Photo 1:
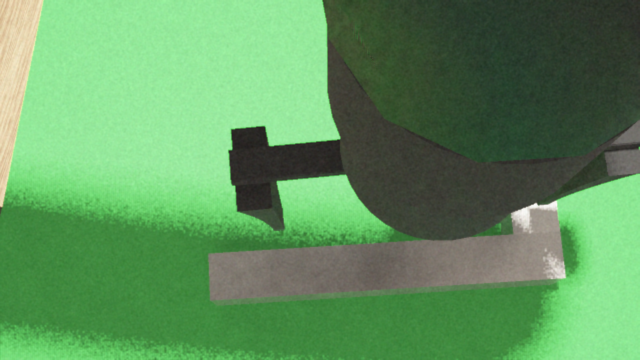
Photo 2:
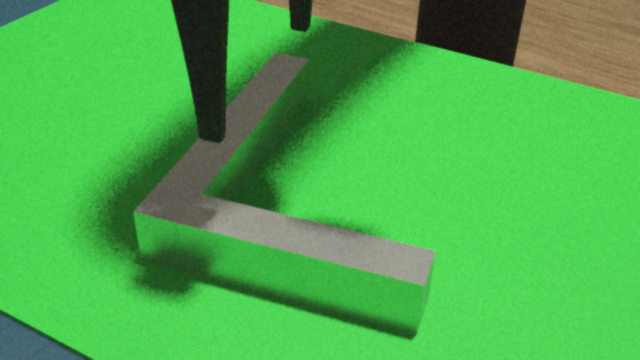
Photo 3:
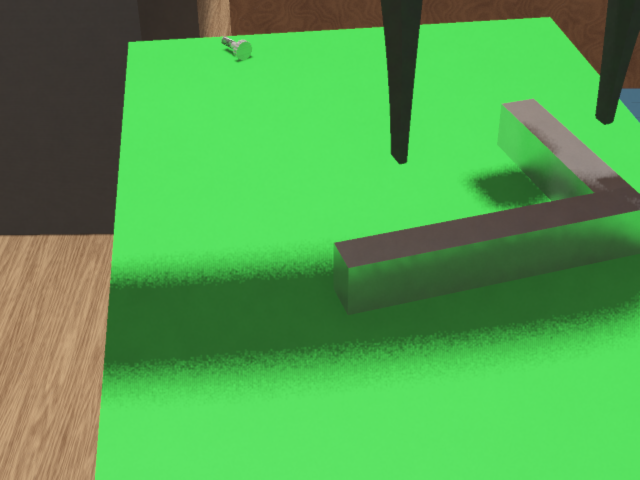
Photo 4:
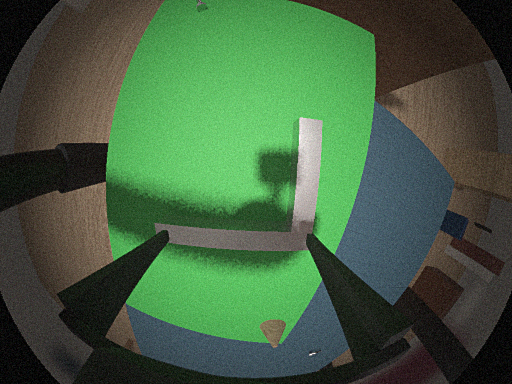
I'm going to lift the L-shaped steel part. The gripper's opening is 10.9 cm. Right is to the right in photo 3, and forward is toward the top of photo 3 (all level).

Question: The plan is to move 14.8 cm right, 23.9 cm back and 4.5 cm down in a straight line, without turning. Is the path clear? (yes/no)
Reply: yes
